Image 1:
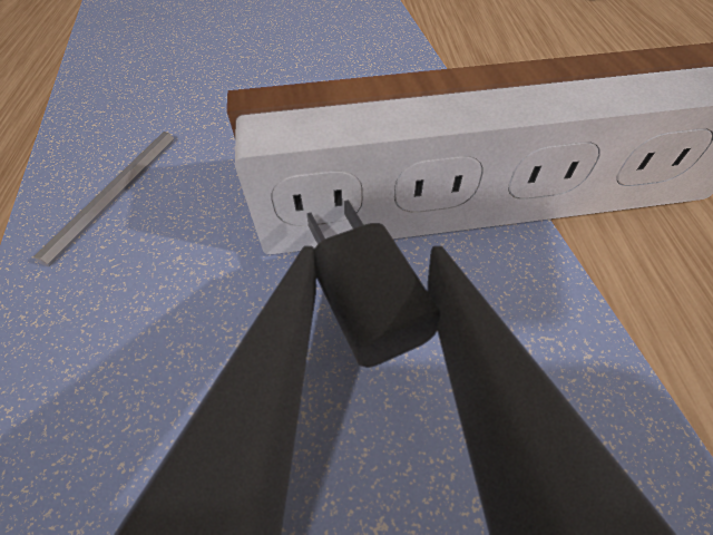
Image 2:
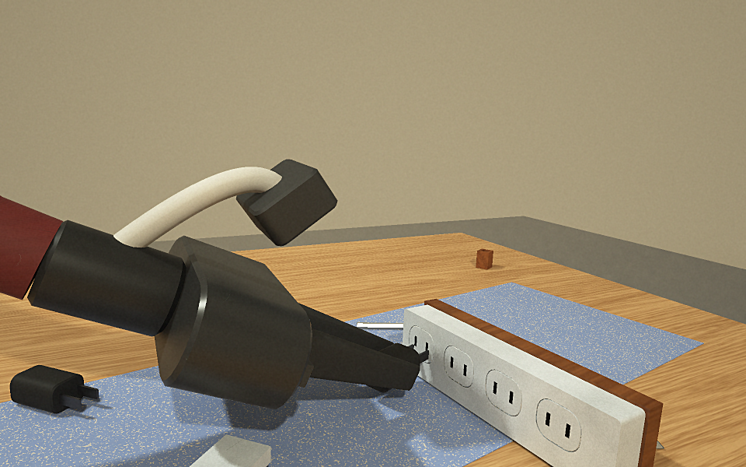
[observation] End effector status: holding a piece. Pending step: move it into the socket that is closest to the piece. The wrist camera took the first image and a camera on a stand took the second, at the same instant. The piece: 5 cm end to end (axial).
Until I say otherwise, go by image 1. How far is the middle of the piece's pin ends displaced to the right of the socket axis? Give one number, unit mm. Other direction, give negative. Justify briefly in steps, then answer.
Tip at (327, 212), socket at (318, 200)
Gap along the axis ≈ 2.1 mm
Pushed straight in, it lands at (327, 207)
Its miss has a component of 7.7 px to the right
Scale that way ≈ 3.12 px/mm
Offset = 7.7 / 3.12 = 2.5 mm
Final answer: 2.5
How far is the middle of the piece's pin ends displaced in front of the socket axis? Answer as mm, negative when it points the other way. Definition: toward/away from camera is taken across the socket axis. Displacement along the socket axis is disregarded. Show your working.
Image 1: tip at (327, 212), socket at (318, 200)
Image 2: tip at (420, 351), socket at (421, 344)
Let g be the gap along the axis, d the offset away from image 1's camera, and s the offset to the right in image 1
s ≈ 2.5 mm
In image 1 it looks 4.1 mm out along the axis: 0.71 g + 0.71 d - 0.01 s = 4.1
In image 2 it looks 4.5 mm across the axis (down is positive): 0.88 d + 0.47 s = 4.5
Solving: g = 2.0 mm, d = 3.8 mm
Final answer: -3.8
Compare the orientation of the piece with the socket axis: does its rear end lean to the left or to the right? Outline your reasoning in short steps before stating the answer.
Tip at (327, 212)
50 mm back along its center line: (401, 342)
If it were straight, that would be at (348, 357)
The difference has a component of 54.8 px to the right
At about 3.9 px/mm, that's 54.8 / 3.9 = 14.1 mm
Its rear end leans asin(14.1 / 50) = 16° that way, so its tip points to the left
Final answer: right
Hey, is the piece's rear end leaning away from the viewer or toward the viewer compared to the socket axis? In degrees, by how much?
1° away
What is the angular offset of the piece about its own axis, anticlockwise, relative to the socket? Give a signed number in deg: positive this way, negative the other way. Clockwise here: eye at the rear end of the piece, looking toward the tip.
-1
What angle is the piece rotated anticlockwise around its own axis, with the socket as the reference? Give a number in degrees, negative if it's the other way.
-1
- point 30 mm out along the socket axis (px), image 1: (328, 278)
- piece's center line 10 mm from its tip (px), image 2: (411, 355)
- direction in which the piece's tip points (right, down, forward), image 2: [0.66, -0.14, 0.74]
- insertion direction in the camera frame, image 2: [0.84, -0.08, 0.53]
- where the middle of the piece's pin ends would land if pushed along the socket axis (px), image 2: (423, 350)
